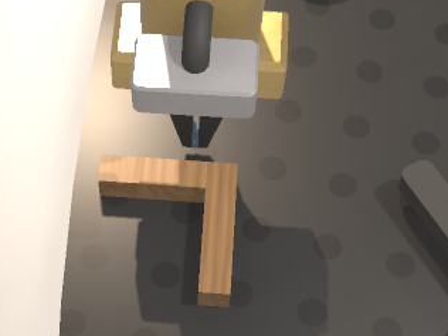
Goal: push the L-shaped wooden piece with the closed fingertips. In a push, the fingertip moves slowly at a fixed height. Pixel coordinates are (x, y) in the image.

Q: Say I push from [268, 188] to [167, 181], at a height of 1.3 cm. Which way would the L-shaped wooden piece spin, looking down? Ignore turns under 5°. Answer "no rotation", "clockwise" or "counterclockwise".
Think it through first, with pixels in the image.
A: In the image, it goes mostly left.
The center of mass is at [189, 209].
The push's line passes above the center of mass.
Pushing left, above the center of mass, turns it counterclockwise.
Answer: counterclockwise
